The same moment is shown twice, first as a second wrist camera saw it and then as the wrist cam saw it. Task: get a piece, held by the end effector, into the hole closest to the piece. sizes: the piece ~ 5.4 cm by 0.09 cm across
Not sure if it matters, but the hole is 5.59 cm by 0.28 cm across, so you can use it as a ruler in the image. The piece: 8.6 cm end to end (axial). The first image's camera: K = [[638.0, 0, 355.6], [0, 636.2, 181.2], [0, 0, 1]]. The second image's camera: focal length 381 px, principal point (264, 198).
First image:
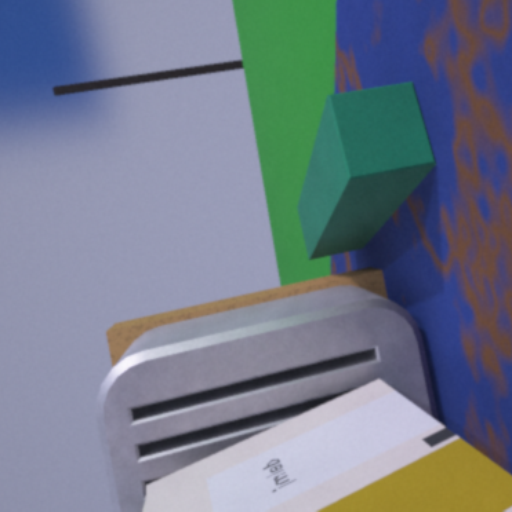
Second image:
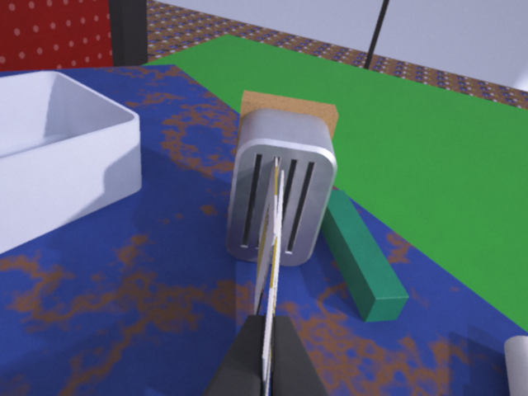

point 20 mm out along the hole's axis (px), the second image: (283, 235)
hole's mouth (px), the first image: (266, 418)
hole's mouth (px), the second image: (283, 209)
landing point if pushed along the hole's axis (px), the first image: (268, 423)
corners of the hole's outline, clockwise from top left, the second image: (291, 159), (297, 160), (276, 250), (271, 250)
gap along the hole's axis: 5 mm
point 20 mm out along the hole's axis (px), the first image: (272, 449)
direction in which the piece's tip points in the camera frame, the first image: [-0.31, 0.04, 0.95]
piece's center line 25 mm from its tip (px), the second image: (277, 254)
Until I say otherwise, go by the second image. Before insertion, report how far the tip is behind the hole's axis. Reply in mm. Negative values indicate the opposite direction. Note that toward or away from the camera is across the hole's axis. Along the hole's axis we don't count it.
0
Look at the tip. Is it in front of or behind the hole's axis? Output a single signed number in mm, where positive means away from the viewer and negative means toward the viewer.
0
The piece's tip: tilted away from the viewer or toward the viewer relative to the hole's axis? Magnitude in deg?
5.3° toward
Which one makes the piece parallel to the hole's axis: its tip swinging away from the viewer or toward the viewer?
away
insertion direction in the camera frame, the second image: [0.04, -0.57, 0.82]
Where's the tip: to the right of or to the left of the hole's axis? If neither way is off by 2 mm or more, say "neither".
neither
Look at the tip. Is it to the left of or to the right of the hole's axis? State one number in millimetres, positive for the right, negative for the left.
-1
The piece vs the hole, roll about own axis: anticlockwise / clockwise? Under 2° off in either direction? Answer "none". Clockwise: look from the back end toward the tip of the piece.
anticlockwise
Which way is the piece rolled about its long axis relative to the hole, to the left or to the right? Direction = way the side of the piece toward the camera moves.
left
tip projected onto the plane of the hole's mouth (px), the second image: (280, 209)
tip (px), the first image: (270, 430)
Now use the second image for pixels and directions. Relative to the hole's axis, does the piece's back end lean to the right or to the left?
left
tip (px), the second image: (280, 215)
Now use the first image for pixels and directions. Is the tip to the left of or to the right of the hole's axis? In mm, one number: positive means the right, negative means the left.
0
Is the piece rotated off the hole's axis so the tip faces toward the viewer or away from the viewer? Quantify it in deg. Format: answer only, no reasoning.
2.8° toward
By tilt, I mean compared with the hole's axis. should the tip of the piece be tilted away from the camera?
yes
